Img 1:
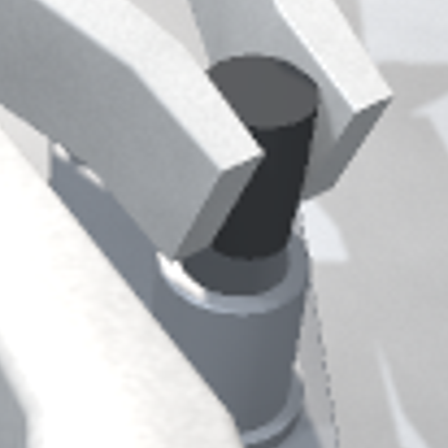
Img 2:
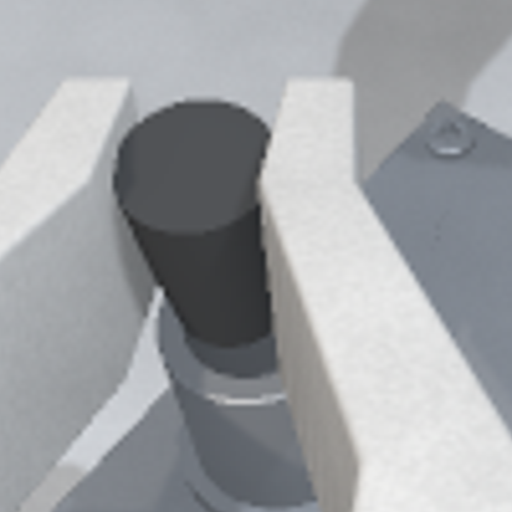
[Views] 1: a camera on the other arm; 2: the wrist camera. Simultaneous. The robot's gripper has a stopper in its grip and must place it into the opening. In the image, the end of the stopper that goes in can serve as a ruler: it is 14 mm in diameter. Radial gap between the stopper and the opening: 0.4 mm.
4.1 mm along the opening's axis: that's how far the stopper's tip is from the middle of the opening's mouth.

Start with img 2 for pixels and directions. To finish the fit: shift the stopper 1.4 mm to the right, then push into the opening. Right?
Not yet. Swing the stopper's back end 2° away from the viewer, pivoting on its leading end. Then make that move, and slide it straight in.
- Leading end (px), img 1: (244, 228)
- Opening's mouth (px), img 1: (233, 256)
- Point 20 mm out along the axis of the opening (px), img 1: (249, 140)
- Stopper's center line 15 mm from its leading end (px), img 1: (254, 138)
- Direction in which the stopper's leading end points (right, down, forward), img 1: [0.00, 0.79, 0.61]
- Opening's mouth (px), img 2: (255, 316)
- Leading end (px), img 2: (234, 295)
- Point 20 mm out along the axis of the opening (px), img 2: (224, 200)
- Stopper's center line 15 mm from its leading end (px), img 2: (209, 212)
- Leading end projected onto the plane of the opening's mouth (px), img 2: (241, 317)
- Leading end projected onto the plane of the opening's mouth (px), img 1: (241, 251)
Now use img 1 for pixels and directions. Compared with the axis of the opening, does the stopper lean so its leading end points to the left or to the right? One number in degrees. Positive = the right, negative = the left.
2
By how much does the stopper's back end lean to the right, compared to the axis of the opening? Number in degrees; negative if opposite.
-2
